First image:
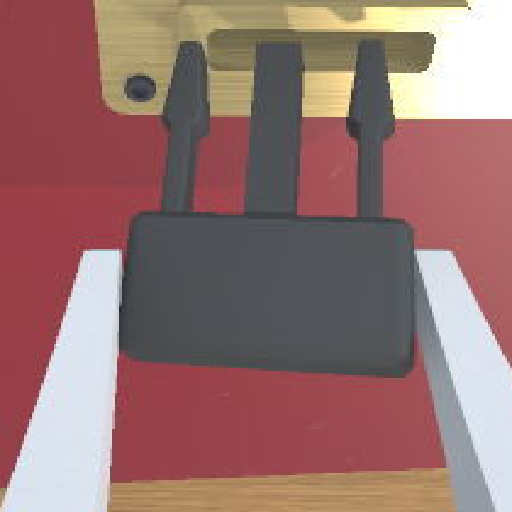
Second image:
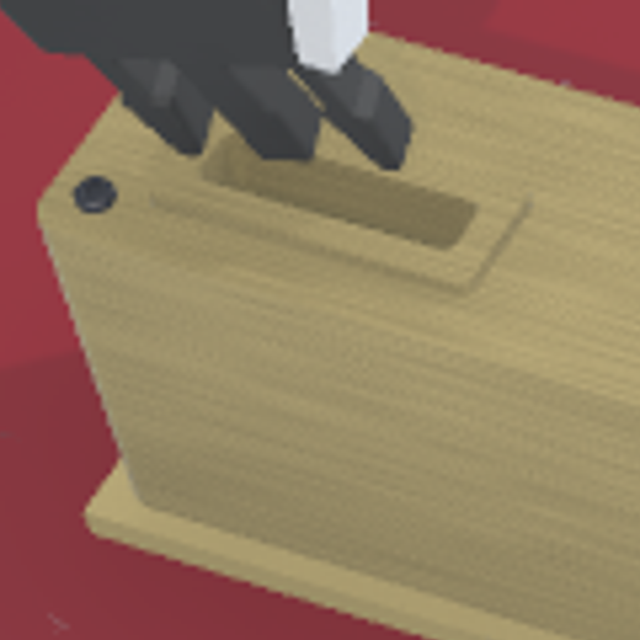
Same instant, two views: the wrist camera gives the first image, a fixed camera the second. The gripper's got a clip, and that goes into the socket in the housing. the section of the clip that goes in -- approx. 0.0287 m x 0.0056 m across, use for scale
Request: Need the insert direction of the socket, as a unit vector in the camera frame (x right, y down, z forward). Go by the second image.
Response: [0.05, 0.55, 0.84]
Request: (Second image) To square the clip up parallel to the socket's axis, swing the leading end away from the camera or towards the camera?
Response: Towards
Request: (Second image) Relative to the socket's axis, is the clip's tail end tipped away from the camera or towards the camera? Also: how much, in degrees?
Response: Towards, 12 degrees
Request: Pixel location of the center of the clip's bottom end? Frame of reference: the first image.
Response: (280,52)
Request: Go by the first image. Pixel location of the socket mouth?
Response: (320,51)
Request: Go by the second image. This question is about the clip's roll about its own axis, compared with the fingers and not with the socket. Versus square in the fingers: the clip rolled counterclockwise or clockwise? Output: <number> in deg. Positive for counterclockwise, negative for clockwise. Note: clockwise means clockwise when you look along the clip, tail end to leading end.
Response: 10
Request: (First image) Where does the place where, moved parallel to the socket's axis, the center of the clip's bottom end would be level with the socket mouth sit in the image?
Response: (279,36)
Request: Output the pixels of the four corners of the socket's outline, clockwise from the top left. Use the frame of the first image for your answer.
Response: (207,28), (438,31), (428,73), (206,70)
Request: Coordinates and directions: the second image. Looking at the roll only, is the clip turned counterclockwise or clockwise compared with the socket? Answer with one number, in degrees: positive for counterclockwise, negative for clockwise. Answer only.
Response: 9
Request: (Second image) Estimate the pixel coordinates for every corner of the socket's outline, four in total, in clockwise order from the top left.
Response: (227,130), (483,204), (450,252), (193,177)
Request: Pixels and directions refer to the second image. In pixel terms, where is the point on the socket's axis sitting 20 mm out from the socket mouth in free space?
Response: (297,48)
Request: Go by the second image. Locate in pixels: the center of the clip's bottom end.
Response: (295,138)
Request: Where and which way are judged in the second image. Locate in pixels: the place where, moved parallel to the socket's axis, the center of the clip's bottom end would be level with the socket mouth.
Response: (302,160)
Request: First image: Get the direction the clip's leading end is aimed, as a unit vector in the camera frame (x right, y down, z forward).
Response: [0.10, -0.89, 0.44]
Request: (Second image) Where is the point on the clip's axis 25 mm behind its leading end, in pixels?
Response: (186,20)
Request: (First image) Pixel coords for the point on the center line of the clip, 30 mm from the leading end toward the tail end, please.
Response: (266,277)
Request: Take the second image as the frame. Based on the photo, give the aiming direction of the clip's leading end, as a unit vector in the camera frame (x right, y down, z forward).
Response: [0.25, 0.27, 0.93]
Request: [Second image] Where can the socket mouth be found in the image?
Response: (338,190)
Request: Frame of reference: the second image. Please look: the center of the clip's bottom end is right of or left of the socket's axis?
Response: Left
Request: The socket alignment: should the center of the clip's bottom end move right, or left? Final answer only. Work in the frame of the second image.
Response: Right
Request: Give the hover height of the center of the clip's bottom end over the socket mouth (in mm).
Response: 3.3 mm
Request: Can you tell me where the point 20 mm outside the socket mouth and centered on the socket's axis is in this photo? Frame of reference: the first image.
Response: (334,159)
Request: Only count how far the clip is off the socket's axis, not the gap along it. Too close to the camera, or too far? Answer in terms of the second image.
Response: Too far.
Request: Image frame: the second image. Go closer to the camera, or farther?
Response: Closer.
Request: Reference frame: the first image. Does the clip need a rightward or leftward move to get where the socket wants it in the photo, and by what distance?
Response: Rightward, 5.1 mm
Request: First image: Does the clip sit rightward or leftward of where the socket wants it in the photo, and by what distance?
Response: Leftward, 5.1 mm
